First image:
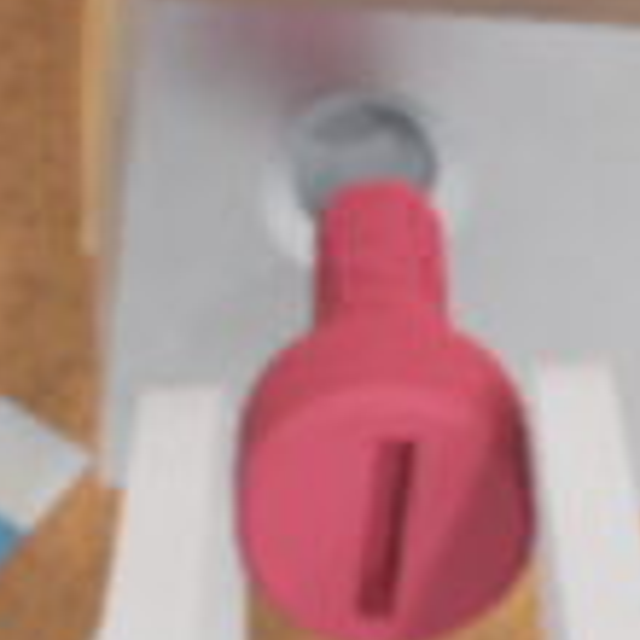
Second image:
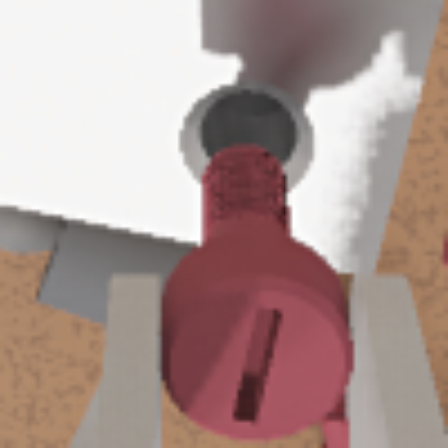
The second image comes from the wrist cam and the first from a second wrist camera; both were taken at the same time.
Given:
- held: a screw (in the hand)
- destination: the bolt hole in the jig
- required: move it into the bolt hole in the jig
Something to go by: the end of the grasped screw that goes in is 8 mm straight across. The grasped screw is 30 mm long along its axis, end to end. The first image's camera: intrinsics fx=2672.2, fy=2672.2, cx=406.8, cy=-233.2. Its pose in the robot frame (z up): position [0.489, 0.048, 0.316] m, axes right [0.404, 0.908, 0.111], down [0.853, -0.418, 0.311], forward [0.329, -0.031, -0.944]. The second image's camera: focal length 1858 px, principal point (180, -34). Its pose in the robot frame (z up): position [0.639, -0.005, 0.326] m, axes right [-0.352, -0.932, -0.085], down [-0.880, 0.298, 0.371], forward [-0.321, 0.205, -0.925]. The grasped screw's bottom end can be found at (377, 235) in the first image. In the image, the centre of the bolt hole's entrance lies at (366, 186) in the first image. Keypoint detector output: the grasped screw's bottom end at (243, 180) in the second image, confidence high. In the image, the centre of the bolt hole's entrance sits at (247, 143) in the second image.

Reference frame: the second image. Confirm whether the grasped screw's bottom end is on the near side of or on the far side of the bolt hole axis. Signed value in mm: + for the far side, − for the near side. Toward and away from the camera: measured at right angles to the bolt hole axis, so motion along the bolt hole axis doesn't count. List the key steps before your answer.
The second image: leading end at (243, 180), bolt hole at (247, 143)
The first image: leading end at (377, 235), bolt hole at (366, 186)
Let g be the gap along the axis, d the offset away from the second image's camera, and s the offset to the right in the second image
s ≈ 0.0 mm
In the second image it looks 3.5 mm out along the axis: 0.46 g + 0.89 d = 3.5
In the first image it looks 2.9 mm out along the axis: 0.46 g - 0.87 d - 0.19 s = 2.9
Solving: g = 6.9 mm, d = 0.3 mm
Answer: 0.3
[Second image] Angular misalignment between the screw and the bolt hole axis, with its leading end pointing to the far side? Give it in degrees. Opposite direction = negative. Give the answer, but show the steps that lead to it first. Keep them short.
If it were straight, the screw would be seen about 29° from end-on
It's seen about 28° from end-on
Its tail end leans 29 - 28 = 1° to the near side, so its leading end points to the far side
Answer: 1
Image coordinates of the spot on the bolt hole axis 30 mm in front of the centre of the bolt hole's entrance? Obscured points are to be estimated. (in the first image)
(423, 454)
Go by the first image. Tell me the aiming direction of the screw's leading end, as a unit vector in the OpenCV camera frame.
[-0.02, -0.32, 0.95]
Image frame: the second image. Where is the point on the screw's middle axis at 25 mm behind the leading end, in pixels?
(254, 331)
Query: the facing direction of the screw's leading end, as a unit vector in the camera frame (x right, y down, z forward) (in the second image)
[0.00, -0.37, 0.93]
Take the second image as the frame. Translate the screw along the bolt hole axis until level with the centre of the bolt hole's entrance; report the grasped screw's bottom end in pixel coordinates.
(247, 146)
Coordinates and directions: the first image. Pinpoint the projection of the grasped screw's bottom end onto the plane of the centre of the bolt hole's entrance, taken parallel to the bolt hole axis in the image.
(366, 182)
